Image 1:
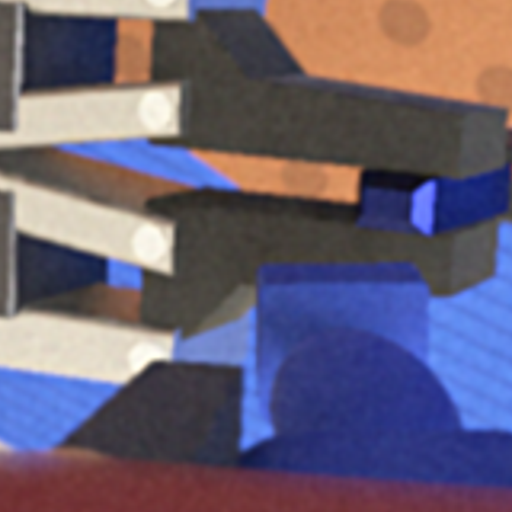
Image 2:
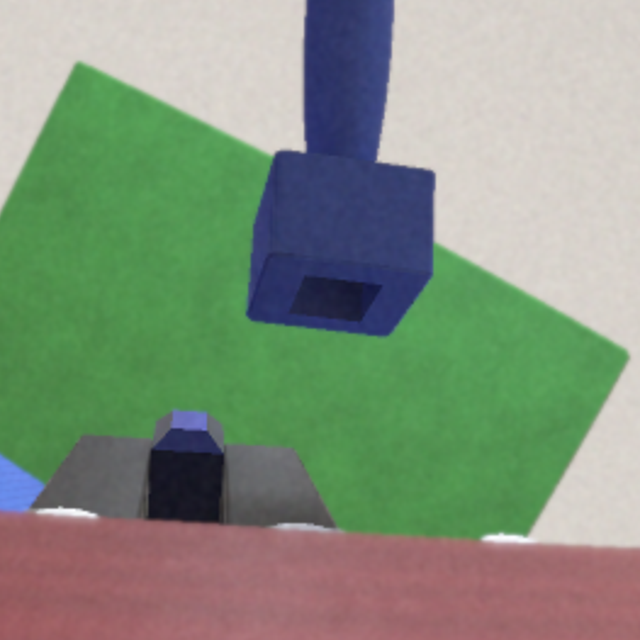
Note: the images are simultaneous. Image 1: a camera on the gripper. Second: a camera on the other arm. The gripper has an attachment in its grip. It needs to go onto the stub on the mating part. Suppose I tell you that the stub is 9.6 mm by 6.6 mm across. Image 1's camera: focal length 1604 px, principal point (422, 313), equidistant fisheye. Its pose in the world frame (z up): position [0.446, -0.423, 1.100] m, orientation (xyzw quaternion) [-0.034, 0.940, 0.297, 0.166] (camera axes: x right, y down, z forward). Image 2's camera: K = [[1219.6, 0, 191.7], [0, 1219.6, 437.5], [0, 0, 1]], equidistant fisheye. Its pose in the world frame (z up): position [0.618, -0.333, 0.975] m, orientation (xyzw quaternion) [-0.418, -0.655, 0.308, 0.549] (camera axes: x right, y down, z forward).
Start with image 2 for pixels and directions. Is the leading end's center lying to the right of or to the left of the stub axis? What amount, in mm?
Right, 12 mm
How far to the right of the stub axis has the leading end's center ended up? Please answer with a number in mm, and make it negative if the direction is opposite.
12
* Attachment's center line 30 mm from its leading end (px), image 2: (348, 26)
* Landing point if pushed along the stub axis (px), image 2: (322, 428)
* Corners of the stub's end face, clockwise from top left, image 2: (173, 410), (207, 412), (207, 430), (171, 428)
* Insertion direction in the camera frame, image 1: [0.38, -0.16, 0.91]
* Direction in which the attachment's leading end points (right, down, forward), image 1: [-0.13, -0.24, 0.96]
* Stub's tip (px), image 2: (189, 420)
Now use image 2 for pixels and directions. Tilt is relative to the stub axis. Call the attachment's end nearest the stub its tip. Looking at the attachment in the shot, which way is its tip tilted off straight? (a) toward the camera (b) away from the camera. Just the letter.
a
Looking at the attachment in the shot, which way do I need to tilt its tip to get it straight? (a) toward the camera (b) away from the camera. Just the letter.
b
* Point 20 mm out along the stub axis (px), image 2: (203, 206)
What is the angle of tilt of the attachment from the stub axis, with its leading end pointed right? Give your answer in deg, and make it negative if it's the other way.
-0.2
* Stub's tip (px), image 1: (388, 204)
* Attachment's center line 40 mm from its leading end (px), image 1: (372, 442)
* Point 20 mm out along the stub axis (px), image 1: (311, 223)
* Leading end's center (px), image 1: (336, 327)
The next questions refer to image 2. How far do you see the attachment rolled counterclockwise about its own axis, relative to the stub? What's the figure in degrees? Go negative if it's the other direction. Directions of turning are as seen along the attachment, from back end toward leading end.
2.6
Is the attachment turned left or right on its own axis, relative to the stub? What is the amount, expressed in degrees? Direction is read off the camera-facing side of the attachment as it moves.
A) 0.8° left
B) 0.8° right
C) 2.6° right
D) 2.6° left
C
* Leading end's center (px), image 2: (334, 299)
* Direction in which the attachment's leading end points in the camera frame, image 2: [-0.09, 0.97, -0.24]
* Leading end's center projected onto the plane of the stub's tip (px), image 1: (381, 310)
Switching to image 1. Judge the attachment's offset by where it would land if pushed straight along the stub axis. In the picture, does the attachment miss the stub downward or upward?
It misses downward in the picture.
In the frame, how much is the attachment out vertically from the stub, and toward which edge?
11 mm, toward the bottom edge
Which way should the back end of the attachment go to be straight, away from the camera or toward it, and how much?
Away from the camera, 27.3 degrees.
